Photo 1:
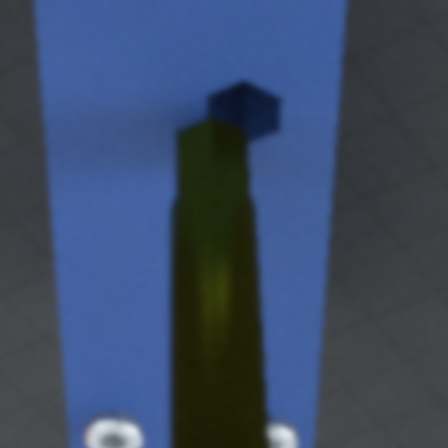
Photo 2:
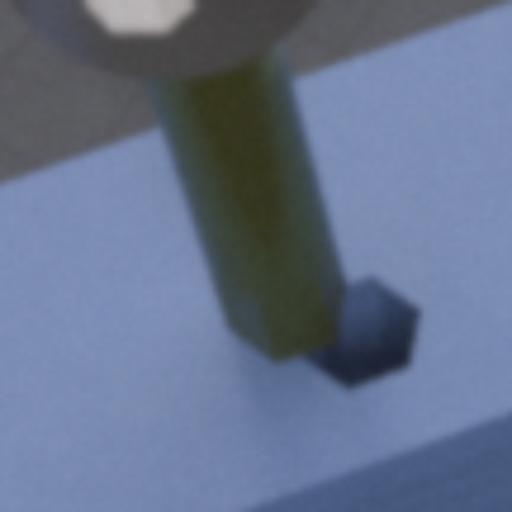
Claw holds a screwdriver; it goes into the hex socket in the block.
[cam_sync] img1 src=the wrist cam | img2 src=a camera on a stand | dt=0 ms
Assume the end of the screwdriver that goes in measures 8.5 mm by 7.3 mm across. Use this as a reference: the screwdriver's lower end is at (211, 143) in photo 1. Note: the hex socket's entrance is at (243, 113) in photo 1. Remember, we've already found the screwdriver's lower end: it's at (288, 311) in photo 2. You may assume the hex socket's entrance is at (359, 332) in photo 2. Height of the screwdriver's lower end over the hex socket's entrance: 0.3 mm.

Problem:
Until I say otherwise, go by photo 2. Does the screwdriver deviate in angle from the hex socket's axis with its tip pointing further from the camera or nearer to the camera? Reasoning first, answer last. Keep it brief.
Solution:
If it were straight, the screwdriver would be seen about 31° from end-on
It's seen about 28° from end-on
Its rear end leans 31 - 28 = 3° nearer to the camera, so its tip points further from the camera
So: further
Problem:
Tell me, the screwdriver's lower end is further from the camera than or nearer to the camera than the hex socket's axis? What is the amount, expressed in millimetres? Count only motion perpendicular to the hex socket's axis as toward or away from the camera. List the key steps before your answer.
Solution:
Photo 2: tip at (288, 311), hex socket at (359, 332)
Photo 1: tip at (211, 143), hex socket at (243, 113)
Let g be the gap along the axis, d the offset away from photo 2's camera, and s the offset to the right in photo 2
s ≈ -4.1 mm
In photo 2 it looks 2.6 mm out along the axis: 0.5 g + 0.86 d + 0.01 s = 2.6
In photo 1 it looks 3.1 mm out along the axis: 0.64 g - 0.06 d - 0.76 s = 3.1
Solving: g = 0.2 mm, d = 2.9 mm
So: 2.9 mm further
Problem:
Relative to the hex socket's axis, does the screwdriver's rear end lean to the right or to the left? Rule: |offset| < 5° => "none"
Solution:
none
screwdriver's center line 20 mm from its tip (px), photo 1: (215, 287)
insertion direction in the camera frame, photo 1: [0.01, -0.65, 0.76]
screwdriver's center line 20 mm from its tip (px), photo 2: (244, 164)
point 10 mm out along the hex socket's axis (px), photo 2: (338, 255)
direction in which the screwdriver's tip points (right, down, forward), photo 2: [0.01, 0.33, 0.94]
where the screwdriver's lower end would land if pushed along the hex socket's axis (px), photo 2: (289, 313)
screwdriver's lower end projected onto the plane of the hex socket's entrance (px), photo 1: (211, 141)
